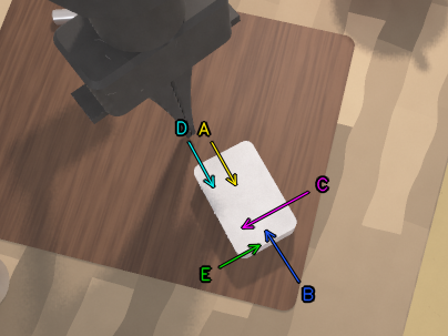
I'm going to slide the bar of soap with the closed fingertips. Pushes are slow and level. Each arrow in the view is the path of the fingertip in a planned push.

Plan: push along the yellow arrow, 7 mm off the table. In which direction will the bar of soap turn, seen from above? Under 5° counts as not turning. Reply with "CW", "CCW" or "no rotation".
no rotation
